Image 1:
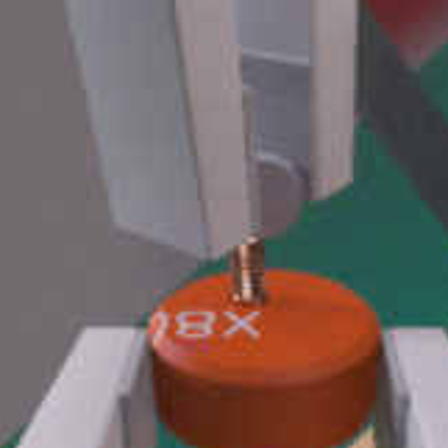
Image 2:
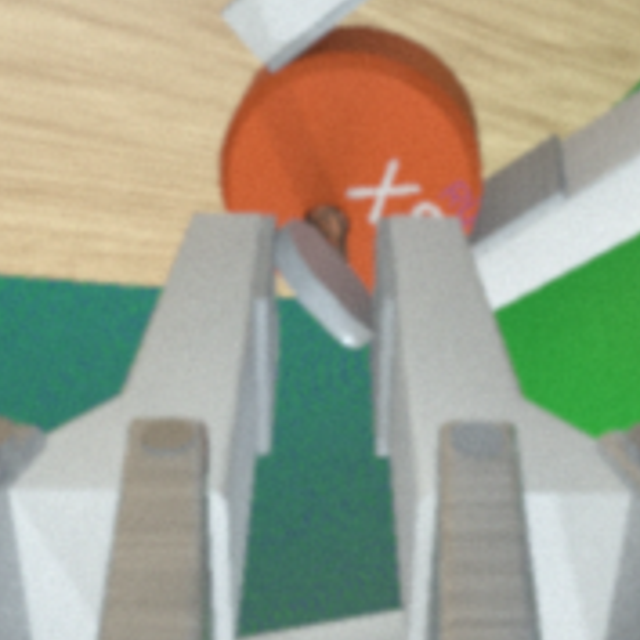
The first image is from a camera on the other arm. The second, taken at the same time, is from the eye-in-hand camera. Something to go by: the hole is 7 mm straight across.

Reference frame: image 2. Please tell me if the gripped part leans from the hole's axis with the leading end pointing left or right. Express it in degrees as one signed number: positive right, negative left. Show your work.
Leading end at (326, 223)
20 mm back along its center line: (326, 289)
If it were straight, that would be at (312, 289)
The difference has a component of 14.1 px right
At about 7.73 px/mm, that's 14.1 / 7.73 = 1.8 mm
Its back end leans asin(1.8 / 20) = 5° that way, so its leading end points left
=> -5

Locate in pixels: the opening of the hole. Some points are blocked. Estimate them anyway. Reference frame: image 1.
(249, 296)

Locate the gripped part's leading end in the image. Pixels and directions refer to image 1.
(250, 295)

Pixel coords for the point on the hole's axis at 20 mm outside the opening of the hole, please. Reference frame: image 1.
(248, 185)

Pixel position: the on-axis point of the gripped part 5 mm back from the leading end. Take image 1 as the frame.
(248, 269)

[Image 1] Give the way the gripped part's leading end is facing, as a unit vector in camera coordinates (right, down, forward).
[0.06, 0.83, 0.56]

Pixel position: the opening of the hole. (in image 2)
(326, 224)

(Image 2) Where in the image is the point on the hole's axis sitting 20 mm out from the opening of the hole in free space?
(311, 290)

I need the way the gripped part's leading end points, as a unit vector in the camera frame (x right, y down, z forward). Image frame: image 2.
[-0.02, -0.46, 0.89]

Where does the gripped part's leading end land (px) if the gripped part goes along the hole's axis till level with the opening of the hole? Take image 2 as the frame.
(327, 222)

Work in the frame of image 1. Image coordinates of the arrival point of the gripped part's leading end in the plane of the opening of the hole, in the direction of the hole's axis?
(250, 297)
